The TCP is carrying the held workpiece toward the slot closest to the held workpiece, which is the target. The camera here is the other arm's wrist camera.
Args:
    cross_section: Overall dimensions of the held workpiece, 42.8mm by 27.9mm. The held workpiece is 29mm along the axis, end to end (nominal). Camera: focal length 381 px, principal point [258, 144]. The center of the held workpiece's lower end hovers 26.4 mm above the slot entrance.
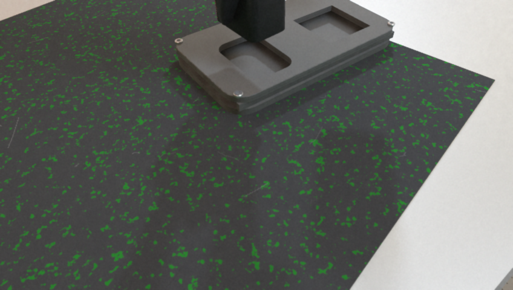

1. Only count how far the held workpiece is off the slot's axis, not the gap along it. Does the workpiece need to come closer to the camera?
No.
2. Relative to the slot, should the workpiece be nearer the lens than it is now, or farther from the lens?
Farther
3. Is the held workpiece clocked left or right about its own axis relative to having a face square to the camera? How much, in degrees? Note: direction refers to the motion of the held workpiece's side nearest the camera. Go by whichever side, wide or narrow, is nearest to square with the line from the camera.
right, 36 degrees
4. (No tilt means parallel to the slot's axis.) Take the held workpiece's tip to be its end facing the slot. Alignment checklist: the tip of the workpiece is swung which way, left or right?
right
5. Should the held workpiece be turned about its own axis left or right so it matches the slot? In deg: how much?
left, 2 degrees
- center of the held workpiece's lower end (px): [250, 23]
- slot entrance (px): [254, 54]
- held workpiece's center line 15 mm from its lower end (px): [248, 1]
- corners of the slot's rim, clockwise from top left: [213, 47], [253, 32], [297, 62], [255, 81]
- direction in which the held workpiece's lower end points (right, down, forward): [0.04, 0.68, 0.73]
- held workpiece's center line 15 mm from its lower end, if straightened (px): [249, 1]
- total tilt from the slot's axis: 2 degrees
